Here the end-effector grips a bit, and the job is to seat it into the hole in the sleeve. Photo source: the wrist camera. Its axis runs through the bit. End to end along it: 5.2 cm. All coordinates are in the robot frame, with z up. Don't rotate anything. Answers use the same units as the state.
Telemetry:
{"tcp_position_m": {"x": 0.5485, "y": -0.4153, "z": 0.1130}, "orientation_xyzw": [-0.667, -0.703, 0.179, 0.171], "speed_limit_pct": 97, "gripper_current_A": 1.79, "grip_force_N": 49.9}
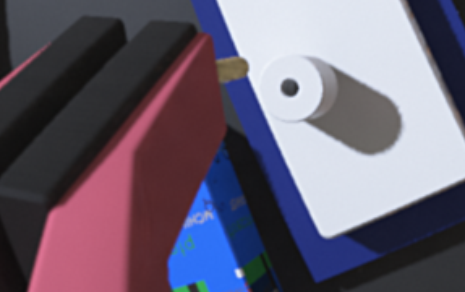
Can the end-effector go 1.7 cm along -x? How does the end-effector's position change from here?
{"x": -0.0170, "y": 0.0000, "z": 0.0000}
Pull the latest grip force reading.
49.9 N
